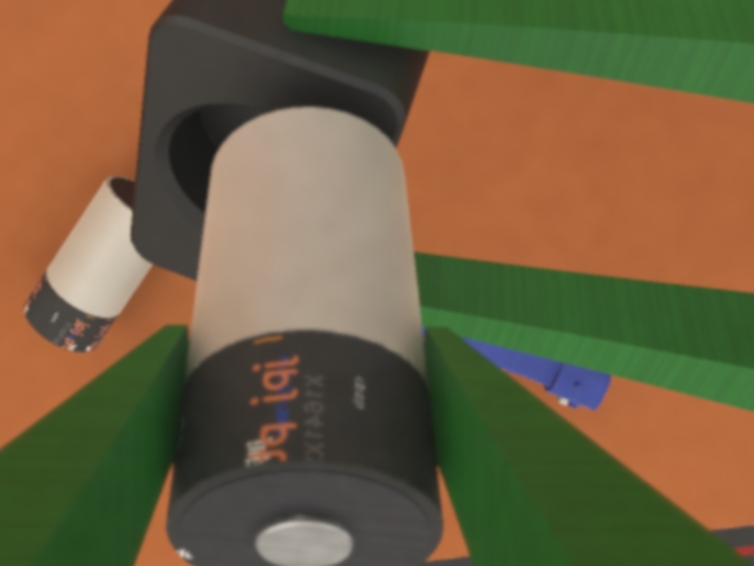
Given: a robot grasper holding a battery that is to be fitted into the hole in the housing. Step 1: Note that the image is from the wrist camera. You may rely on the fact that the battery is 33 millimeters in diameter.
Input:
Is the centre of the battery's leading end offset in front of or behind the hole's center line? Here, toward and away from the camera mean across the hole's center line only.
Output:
In front

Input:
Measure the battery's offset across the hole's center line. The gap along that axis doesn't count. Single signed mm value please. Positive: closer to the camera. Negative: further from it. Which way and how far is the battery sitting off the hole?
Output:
14.5

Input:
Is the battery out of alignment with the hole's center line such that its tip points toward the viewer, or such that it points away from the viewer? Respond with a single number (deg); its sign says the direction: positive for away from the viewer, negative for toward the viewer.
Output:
6

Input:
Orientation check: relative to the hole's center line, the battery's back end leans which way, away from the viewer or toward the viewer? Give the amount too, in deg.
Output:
6° toward

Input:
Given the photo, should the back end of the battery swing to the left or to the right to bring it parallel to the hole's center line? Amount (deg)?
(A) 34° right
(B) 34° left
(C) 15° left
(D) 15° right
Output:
C

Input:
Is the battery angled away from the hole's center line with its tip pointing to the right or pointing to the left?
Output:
Left

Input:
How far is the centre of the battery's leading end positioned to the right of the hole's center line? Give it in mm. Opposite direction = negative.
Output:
9.4

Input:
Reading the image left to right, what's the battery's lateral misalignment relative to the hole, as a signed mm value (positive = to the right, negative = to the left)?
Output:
+9.4 mm

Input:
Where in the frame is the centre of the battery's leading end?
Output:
(308, 180)

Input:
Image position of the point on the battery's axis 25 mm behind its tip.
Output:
(306, 296)

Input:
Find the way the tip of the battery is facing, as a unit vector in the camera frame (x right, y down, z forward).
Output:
[0.00, -0.63, 0.77]

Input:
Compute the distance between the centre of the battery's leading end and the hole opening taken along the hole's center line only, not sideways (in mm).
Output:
6.5

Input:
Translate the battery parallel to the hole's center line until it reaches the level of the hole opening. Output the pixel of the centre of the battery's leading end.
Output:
(318, 156)

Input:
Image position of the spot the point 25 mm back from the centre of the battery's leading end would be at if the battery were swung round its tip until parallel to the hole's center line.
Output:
(259, 292)
